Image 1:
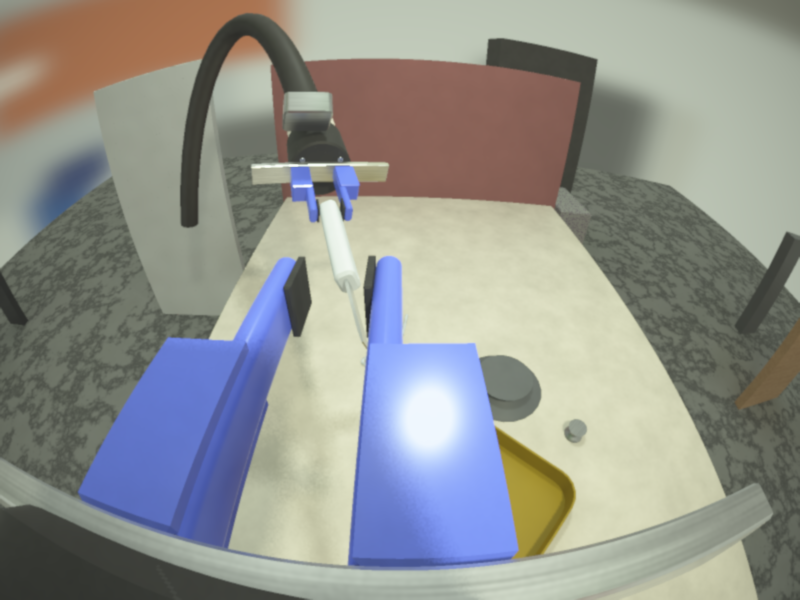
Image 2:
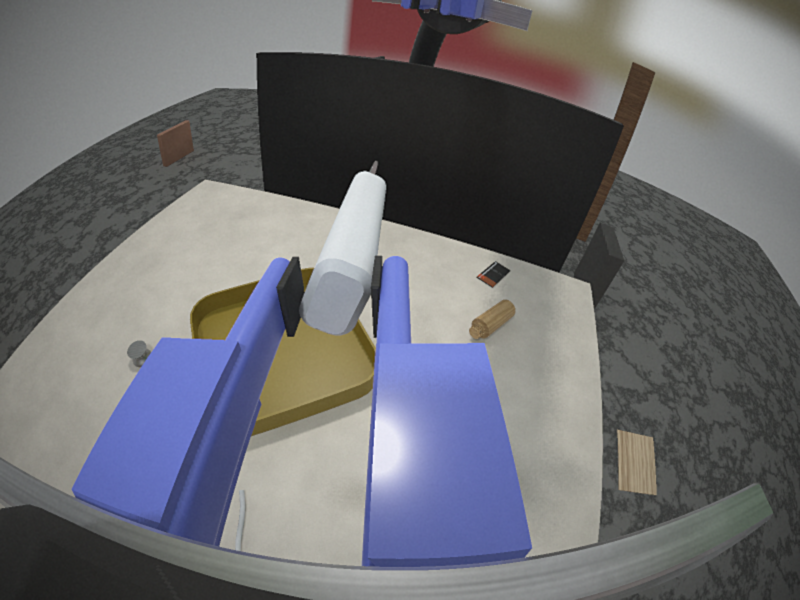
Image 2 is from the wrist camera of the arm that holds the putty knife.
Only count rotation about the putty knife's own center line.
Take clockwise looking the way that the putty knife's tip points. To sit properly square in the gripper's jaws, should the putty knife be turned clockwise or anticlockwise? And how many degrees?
Anticlockwise, 25.8°
